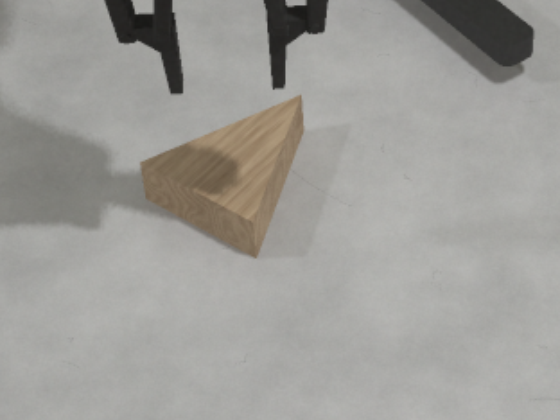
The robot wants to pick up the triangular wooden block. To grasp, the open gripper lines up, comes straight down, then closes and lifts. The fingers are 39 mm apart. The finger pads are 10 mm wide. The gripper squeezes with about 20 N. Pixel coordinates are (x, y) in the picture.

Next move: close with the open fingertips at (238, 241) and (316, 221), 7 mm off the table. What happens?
A finger hits the triangular wooden block on the way in.
